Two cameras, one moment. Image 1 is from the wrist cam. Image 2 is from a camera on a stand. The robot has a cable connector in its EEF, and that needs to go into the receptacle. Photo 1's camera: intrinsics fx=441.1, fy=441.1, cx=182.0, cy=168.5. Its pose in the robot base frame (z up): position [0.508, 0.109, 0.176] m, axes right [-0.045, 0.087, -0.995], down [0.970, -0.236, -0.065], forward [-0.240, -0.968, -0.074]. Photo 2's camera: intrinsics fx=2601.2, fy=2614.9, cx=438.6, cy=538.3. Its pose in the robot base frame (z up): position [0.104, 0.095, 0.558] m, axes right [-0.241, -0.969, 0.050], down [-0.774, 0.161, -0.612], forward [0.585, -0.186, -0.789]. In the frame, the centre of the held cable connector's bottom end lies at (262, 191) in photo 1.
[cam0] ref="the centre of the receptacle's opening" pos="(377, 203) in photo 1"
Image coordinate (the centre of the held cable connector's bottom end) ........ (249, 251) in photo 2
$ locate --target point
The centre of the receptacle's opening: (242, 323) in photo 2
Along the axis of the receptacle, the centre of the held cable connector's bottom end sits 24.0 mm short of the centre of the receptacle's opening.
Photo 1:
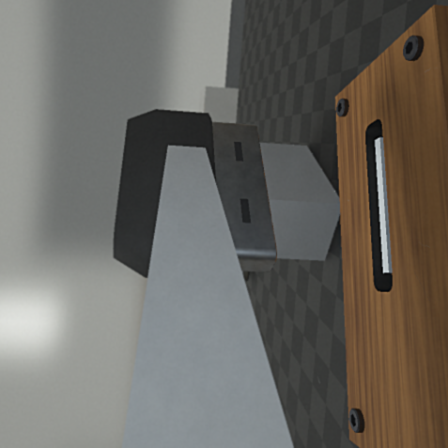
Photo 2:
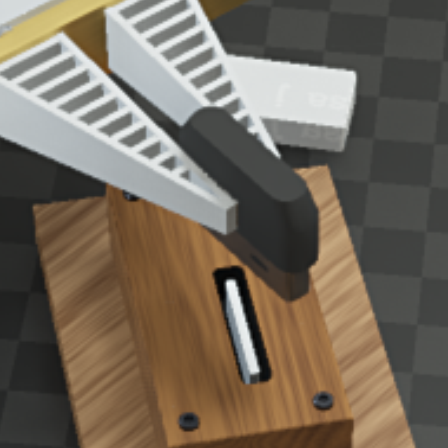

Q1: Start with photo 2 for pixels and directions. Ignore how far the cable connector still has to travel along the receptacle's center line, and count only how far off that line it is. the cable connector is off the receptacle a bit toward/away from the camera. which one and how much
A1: toward, 1.0 mm
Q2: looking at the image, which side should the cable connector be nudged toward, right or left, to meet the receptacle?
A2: left
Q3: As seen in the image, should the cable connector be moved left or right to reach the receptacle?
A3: Left
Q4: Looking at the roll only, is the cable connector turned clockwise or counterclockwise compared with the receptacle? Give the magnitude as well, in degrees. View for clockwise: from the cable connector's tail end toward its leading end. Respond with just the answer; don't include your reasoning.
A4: counterclockwise, 27.3°
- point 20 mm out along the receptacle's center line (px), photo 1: (283, 197)
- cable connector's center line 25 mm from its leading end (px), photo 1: (141, 183)
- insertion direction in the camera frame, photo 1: [1.00, 0.06, 0.07]
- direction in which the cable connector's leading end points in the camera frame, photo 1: [1.00, 0.06, 0.07]
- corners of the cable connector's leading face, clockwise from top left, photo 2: (186, 212), (211, 199), (312, 291), (288, 305)
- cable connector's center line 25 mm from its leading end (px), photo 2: (248, 167)
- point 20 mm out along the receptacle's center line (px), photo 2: (241, 261)
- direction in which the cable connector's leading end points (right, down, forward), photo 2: [-0.05, 0.61, 0.79]
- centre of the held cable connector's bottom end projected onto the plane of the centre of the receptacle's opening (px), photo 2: (249, 327)
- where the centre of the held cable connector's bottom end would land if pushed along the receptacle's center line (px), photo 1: (373, 197)
